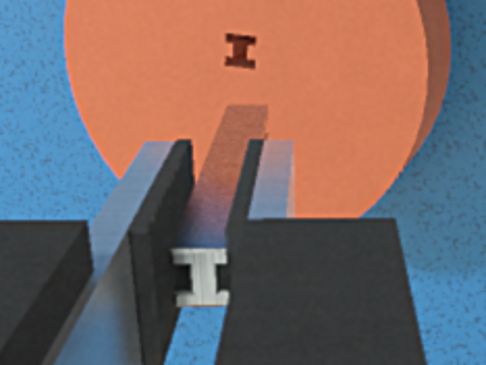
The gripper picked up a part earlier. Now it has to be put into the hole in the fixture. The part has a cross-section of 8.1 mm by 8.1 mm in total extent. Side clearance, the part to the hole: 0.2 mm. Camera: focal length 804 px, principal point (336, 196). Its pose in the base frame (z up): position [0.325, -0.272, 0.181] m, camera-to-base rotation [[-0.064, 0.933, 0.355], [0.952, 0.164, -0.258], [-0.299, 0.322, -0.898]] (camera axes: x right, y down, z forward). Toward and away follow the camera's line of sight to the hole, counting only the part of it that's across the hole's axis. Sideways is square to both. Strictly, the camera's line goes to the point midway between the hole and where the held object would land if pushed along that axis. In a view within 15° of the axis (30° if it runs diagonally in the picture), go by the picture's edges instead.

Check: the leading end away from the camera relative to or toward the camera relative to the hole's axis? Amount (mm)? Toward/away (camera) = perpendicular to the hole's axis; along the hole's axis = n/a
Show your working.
Leading end at (248, 123), hole at (240, 51)
Gap along the axis ≈ 42.9 mm
Pushed straight in, it lands at (317, 81)
Its miss has a component of 56.0 px toward the camera
Scale that way ≈ 3.65 px/mm
Offset = 56.0 / 3.65 = 15.3 mm
Final answer: Toward, 15.3 mm
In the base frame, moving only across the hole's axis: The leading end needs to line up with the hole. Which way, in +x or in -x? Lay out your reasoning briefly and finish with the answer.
Move down in the image ≈ -15.1 mm, along [0.86, 0.51, 0.00]
Move away from the camera ≈ 15.3 mm, along [0.51, -0.86, 0.00]
x: -15.1 × 0.86 + 15.3 × 0.51 = -5.2 mm
Final answer: -x
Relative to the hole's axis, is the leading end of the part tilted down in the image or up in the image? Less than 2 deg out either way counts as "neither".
Up
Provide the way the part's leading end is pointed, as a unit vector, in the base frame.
[-0.02, -0.32, -0.95]
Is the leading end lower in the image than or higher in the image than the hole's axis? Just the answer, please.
Lower
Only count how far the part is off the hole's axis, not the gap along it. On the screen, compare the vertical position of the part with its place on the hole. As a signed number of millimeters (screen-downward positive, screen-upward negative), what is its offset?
+15.1 mm
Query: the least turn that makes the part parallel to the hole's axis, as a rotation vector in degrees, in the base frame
[19, -1, 0]
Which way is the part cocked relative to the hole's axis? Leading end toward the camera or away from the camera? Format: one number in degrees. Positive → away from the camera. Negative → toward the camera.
16
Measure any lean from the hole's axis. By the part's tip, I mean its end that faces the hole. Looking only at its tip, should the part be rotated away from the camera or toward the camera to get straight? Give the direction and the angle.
Toward the camera, 16°
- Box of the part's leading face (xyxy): [230, 105, 267, 140]
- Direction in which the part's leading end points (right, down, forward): [-0.02, -0.38, 0.93]
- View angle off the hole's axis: 26 deg
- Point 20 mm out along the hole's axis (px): (205, 65)
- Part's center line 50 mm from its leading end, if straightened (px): (111, 206)
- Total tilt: 19 deg
